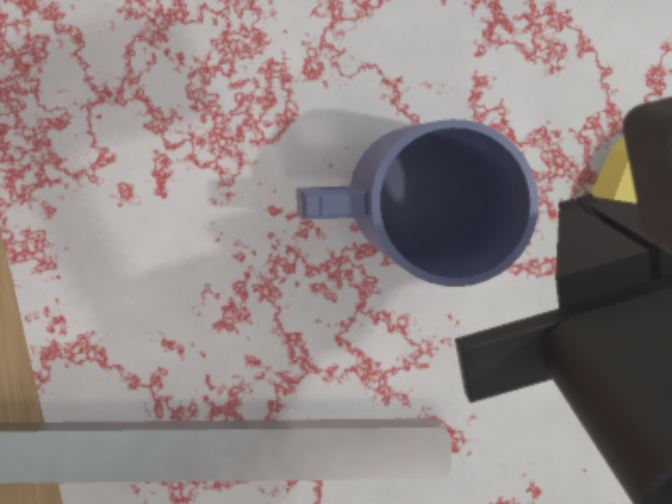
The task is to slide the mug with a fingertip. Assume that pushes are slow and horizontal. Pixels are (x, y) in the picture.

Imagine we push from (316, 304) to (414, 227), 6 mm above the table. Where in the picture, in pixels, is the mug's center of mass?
(418, 198)

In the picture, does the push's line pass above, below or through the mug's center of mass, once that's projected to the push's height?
Below it

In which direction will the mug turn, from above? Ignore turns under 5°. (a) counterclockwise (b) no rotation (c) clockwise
a
